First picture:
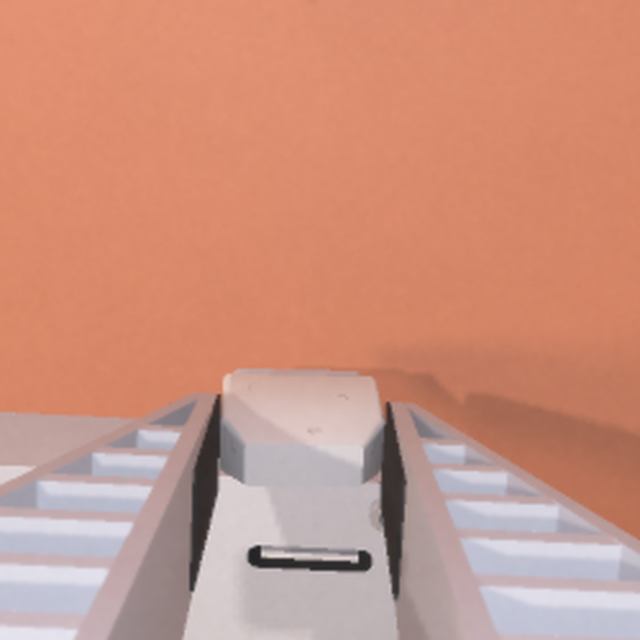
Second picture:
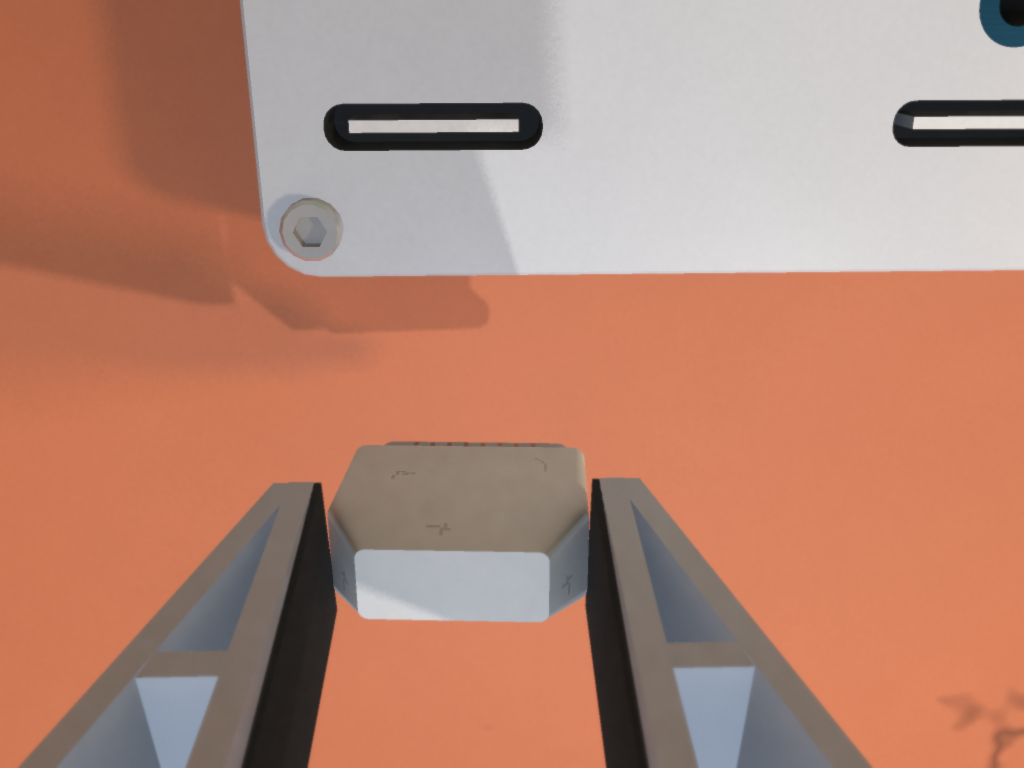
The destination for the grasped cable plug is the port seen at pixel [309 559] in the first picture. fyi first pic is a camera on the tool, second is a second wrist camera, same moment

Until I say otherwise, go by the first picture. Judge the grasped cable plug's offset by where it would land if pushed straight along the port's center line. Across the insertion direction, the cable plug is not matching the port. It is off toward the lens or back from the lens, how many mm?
Toward the lens, 37 mm.

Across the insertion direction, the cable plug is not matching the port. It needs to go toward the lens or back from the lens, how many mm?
Back from the lens, 37 mm.

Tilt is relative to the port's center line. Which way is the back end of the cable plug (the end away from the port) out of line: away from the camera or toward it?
Away from the camera

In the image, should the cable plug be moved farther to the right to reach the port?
Yes

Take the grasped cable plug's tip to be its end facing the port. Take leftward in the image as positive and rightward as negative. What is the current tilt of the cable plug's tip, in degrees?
4°
